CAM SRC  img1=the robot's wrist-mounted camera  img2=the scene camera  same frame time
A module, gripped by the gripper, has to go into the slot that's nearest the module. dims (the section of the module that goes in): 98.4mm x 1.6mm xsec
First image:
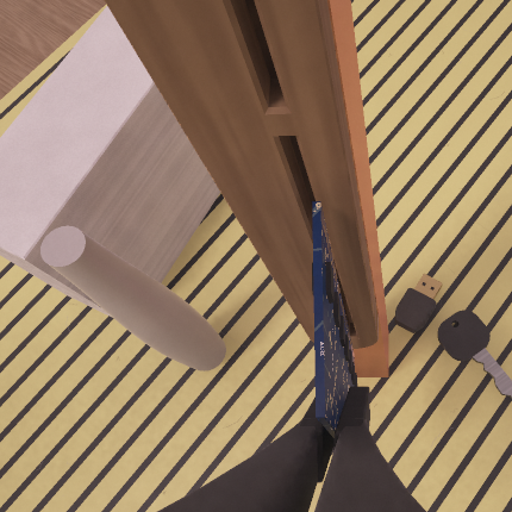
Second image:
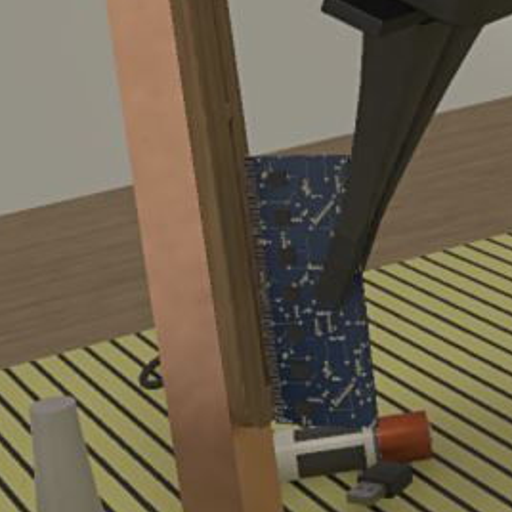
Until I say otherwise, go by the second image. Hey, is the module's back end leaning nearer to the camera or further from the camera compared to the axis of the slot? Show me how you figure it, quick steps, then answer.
If it were straight, the module would be seen about 58° from end-on
It's seen about 61° from end-on
Its back end leans 61 - 58 = 3° further from the camera, so its leading end points nearer to the camera
Final answer: Further
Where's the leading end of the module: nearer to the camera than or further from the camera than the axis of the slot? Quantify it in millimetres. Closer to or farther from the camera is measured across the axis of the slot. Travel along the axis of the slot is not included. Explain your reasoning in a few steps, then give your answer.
The second image: leading end at (260, 290), slot at (250, 254)
The first image: leading end at (340, 303), slot at (332, 276)
Let g be the gap along the axis, d the offset away from the second image's camera, and s the offset downward in the second image
s ≈ 12.6 mm
In the second image it looks 4.0 mm out along the axis: 0.85 g + 0.53 d - 0.01 s = 4.0
In the first image it looks 2.4 mm across the axis (right is positive): 0.98 d - 0.17 s = 2.4
Solving: g = 2.0 mm, d = 4.6 mm
Final answer: Further, 4.6 mm
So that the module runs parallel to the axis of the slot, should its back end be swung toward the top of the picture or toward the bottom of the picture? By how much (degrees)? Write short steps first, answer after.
Leading end at (260, 290)
30 mm back along its center line: (335, 292)
If it were straight, that would be at (333, 293)
The difference has a component of 1.4 px toward the top of the picture
At about 2.88 px/mm, that's 1.4 / 2.88 = 0.5 mm
Its back end leans asin(0.5 / 30) = 1° that way, so its leading end points toward the bottom of the picture
Final answer: Down, 1°
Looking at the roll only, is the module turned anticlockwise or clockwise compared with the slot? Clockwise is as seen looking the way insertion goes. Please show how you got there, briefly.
Across its leading end, its midline runs from (245, 163) to (274, 416)
Matched to the slot, that would run from (242, 164) to (277, 414)
So it's rolled about 2° clockwise
Final answer: Clockwise
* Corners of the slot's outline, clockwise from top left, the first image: (280, 145), (297, 145), (356, 336), (349, 337)
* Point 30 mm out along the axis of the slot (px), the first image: (329, 388)
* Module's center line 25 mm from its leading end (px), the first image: (343, 388)
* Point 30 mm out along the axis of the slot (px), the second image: (322, 256)
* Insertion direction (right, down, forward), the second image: [-0.88, 0.04, 0.47]
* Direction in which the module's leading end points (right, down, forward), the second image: [-0.91, 0.05, 0.42]
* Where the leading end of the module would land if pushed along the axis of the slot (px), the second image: (255, 290)
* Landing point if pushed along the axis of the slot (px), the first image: (340, 297)
